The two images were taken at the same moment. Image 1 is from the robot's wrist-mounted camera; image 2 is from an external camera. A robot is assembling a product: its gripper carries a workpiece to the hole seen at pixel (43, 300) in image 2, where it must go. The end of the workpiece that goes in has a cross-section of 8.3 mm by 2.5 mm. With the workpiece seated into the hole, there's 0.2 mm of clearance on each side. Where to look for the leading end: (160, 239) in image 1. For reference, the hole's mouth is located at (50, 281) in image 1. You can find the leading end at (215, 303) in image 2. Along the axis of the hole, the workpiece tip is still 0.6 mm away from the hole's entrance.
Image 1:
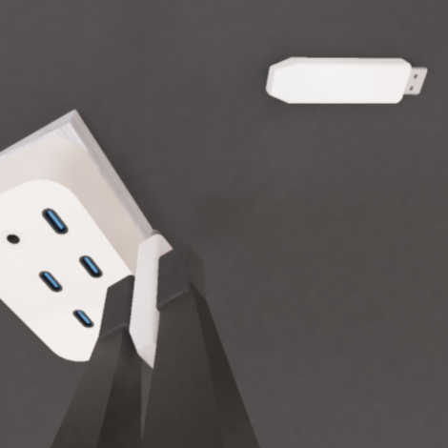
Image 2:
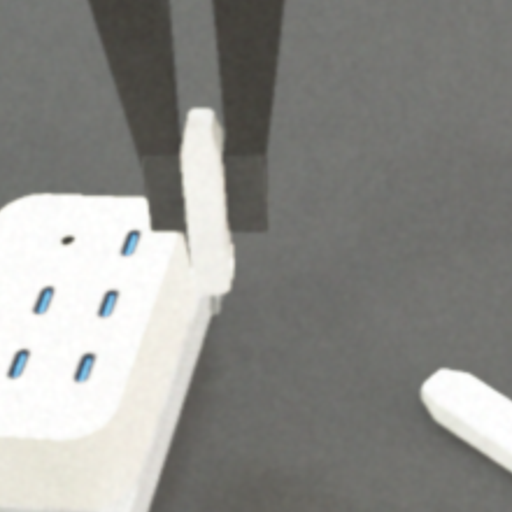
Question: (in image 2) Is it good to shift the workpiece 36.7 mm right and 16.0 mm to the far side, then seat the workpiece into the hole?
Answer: No. That move goes the wrong way. Swing the workpiece's tail end 6 deg left and 5 deg to the near side, pivoting on its leading end. Turn it 9 deg clockwise, as seen from its tail end. Move the workpiece 36.7 mm left and 16.0 mm to the far side. Then guide it straight in.
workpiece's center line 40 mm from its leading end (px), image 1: (156, 331)
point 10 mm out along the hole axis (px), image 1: (44, 304)
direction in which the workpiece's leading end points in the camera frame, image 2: [0.04, 0.80, 0.60]
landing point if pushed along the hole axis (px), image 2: (216, 305)
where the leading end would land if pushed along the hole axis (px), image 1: (160, 238)

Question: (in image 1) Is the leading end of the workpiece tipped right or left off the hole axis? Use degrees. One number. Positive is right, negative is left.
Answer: 2
